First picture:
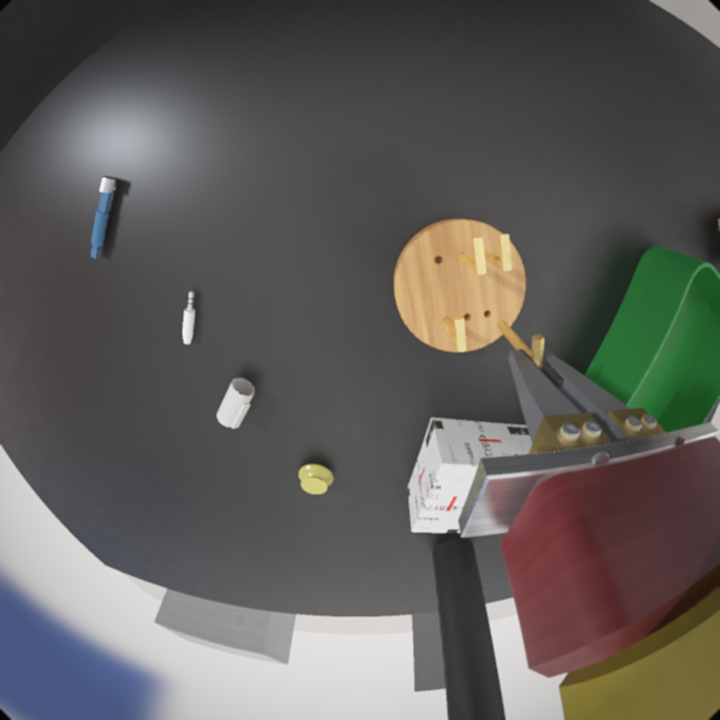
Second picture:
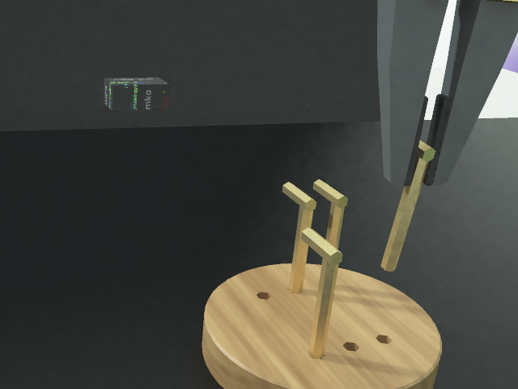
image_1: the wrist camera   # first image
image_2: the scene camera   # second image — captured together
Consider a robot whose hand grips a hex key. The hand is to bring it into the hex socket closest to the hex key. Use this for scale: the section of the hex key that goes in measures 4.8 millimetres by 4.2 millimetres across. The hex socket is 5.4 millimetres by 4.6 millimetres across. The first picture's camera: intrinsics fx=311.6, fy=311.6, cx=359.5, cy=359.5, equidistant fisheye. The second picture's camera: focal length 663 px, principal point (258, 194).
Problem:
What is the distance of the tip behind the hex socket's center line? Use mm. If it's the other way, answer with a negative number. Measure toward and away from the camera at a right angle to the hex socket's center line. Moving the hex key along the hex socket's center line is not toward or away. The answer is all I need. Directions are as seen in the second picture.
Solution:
+1.8
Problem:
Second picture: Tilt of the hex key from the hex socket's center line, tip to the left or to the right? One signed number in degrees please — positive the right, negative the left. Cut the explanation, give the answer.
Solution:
-5
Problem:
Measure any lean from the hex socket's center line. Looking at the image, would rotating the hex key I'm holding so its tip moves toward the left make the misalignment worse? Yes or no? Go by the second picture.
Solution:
Yes
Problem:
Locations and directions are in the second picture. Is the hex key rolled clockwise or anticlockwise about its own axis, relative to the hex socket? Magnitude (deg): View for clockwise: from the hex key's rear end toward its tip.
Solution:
Hard to tell from this view: somewhere between 13° clockwise and 17° anticlockwise. I'd look again from closer, or from another side.
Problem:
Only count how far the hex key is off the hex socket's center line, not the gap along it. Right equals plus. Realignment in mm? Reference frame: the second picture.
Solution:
3.0 mm
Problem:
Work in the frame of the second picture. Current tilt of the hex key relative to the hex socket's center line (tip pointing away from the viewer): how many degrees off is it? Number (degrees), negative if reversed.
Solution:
+3
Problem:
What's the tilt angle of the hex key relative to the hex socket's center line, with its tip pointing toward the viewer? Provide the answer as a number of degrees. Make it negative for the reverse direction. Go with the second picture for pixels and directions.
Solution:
-3
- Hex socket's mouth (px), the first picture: (487, 313)
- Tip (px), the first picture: (500, 323)
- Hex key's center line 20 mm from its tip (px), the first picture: (516, 342)
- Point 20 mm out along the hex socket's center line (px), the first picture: (499, 326)
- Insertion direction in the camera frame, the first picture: [0.04, -0.46, 0.89]
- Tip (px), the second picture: (387, 267)
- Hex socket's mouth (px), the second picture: (383, 339)
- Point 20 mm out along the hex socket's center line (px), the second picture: (394, 285)
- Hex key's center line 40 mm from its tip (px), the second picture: (423, 151)
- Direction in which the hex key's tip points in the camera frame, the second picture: [-0.17, 0.89, 0.43]
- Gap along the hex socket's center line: 24.5 mm
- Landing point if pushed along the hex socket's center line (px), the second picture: (375, 334)
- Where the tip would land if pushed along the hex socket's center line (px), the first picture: (485, 308)
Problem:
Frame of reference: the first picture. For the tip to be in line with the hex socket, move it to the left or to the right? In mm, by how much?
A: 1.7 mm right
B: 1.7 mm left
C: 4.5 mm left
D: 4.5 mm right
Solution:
A
